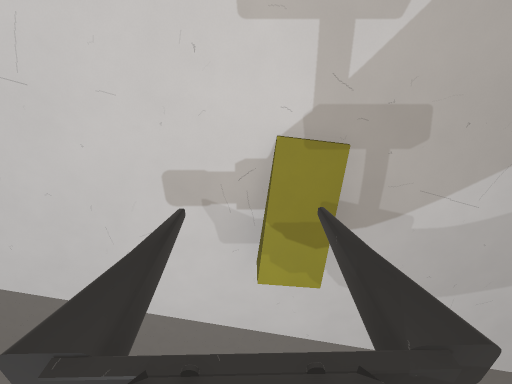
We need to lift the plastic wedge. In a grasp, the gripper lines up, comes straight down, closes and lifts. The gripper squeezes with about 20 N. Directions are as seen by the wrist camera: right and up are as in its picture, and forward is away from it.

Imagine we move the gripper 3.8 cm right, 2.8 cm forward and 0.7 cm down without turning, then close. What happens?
It's held firmly, and lifts cleanly.

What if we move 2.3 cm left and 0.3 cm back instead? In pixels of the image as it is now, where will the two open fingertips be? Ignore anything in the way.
(149, 212) and (284, 211)

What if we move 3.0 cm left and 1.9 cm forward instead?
(152, 209) and (272, 208)

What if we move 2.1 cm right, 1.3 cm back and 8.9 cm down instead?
(213, 357) and (357, 354)
